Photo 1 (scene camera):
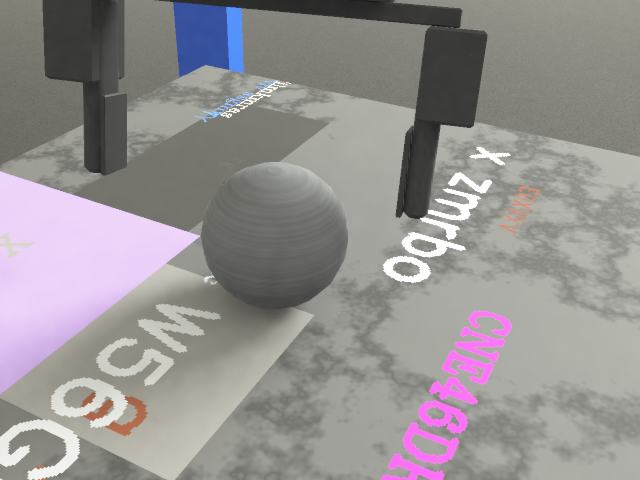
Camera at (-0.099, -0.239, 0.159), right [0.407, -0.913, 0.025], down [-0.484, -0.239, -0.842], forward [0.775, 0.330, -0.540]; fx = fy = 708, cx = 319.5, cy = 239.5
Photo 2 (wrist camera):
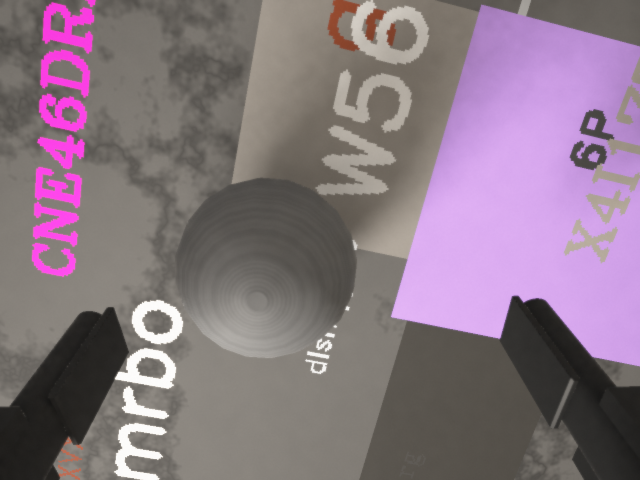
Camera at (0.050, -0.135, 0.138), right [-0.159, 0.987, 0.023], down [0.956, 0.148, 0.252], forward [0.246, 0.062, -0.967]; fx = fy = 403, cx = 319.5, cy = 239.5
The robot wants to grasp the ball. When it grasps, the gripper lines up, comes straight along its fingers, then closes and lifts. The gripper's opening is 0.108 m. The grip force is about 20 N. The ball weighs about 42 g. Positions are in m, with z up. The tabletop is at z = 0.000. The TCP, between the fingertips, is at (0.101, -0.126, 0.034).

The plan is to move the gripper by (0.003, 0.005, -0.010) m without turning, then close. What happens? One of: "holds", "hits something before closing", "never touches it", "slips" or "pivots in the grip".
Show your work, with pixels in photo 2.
Open fingertips: (153, 326) and (501, 315)
Their height above the table: 0.023 m
Way in: clear.
The fingers overlap it by 0.021 m from their tips.
They meet a corner or a slope.
That's too steep for friction to hold.
Answer: slips
